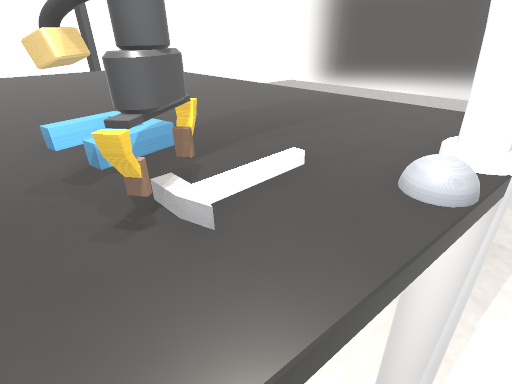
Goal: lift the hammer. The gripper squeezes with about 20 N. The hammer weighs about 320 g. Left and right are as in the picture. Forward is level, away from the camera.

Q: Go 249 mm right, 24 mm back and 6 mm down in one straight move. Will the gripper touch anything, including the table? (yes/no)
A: yes
